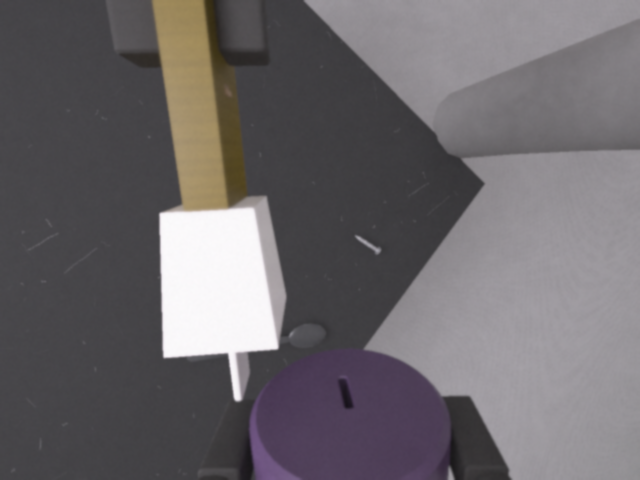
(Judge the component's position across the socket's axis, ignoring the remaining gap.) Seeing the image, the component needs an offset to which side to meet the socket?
The right
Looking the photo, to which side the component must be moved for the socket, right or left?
Right
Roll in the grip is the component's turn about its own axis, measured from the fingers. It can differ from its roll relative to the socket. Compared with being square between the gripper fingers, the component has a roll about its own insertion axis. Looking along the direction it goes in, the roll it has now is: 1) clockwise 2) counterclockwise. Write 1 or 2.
1
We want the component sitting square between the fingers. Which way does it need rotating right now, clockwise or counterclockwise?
It needs rotating counterclockwise, by 4°.
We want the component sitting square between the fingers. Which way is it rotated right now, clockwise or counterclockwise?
Right now it's rotated clockwise, by 4°.
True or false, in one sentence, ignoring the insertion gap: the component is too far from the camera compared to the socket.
True, it is too far from the camera.
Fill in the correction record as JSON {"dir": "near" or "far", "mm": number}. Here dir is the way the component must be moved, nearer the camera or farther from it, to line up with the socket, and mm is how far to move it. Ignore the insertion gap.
{"dir": "near", "mm": 4.7}
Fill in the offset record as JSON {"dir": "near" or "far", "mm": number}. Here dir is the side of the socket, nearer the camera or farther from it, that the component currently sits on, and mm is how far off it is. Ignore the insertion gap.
{"dir": "far", "mm": 4.7}
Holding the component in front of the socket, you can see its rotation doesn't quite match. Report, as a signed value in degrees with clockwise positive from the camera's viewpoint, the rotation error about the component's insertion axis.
+4 degrees
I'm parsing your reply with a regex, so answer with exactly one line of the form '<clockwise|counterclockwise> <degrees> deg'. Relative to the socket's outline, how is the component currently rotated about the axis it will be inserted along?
clockwise 4 deg
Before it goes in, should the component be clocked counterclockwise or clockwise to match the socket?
counterclockwise
